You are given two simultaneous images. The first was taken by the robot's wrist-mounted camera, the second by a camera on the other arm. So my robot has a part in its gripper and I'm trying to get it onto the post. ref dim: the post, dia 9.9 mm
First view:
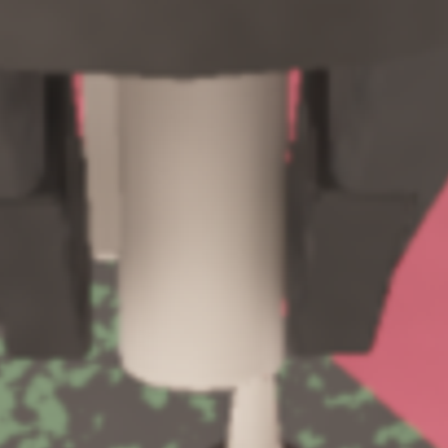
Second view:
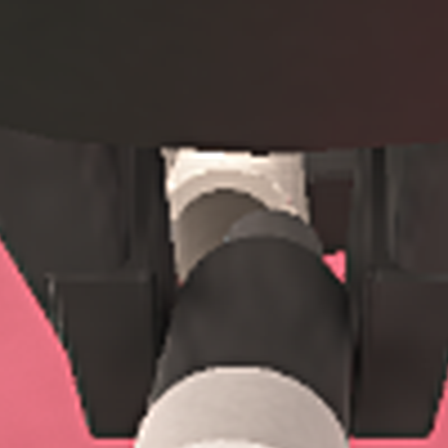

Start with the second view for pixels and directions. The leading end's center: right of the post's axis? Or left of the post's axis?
left
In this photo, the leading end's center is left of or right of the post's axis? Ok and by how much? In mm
4.0 mm left
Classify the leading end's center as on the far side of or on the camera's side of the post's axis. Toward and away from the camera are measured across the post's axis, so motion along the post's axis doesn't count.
far side
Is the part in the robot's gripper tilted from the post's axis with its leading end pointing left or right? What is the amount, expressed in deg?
1 degree left
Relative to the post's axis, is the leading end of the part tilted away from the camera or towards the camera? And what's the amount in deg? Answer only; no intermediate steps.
2 degrees towards
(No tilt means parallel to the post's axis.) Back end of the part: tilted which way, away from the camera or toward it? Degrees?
Away from the camera, 2°
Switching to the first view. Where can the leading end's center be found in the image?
(202, 361)
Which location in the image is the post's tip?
(255, 373)
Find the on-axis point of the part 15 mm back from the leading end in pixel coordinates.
(201, 184)
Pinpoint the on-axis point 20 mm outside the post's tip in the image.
(261, 132)
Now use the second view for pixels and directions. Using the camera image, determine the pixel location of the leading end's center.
(227, 248)
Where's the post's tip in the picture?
(277, 227)
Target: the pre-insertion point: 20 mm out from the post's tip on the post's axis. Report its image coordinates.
(287, 153)
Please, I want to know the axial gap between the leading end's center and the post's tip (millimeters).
0.4
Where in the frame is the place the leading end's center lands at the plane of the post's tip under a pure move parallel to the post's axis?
(227, 250)
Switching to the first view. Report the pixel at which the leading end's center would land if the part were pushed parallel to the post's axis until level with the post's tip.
(202, 365)
